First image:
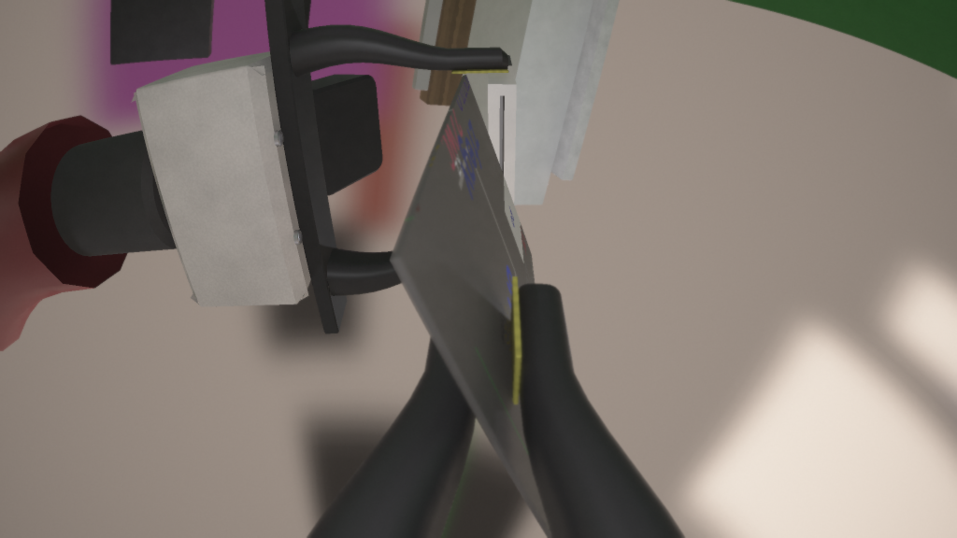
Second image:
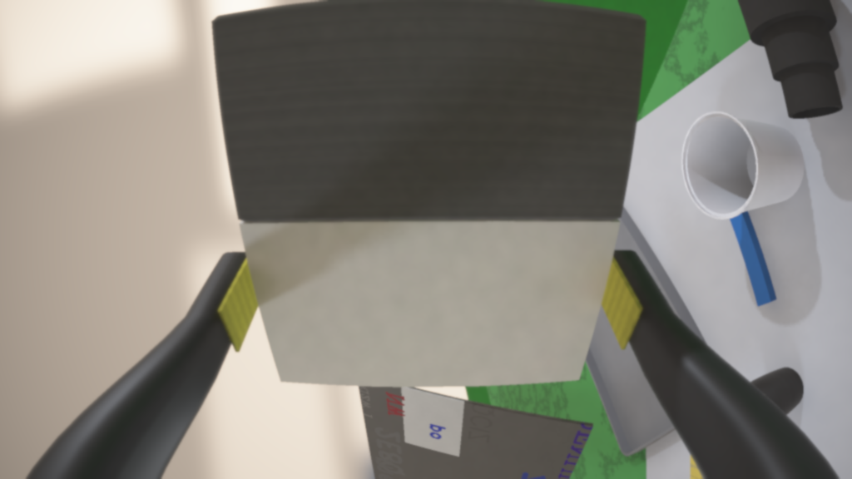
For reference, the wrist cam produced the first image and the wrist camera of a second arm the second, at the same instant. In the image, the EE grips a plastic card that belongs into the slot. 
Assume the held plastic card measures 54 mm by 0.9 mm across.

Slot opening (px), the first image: [501, 188]
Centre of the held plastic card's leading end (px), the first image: [500, 171]
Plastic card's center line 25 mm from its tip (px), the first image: [501, 212]
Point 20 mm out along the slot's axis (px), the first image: [502, 220]
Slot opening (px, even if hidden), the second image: [430, 373]
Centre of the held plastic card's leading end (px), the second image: [470, 401]
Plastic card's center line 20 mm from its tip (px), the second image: [465, 451]
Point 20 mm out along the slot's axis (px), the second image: [429, 431]
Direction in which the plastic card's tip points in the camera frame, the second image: [0.00, -0.89, -0.46]
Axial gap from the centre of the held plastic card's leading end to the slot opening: 8.6 mm
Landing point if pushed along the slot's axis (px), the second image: [473, 374]
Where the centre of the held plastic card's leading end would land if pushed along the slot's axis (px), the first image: [500, 160]
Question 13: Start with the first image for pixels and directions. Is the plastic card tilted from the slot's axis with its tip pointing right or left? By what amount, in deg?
0°
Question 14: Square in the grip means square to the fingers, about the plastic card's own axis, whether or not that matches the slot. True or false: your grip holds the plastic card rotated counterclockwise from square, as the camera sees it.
True
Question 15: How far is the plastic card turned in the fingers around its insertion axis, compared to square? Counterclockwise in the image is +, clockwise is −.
19°
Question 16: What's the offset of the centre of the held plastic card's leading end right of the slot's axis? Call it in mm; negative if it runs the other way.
-0.2
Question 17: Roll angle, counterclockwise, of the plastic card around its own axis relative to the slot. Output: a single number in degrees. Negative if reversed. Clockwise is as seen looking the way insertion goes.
+19
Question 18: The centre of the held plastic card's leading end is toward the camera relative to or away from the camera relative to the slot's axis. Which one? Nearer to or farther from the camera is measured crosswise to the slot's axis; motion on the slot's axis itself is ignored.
Toward
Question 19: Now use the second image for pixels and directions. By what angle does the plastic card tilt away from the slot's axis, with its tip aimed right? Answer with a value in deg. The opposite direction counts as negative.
0
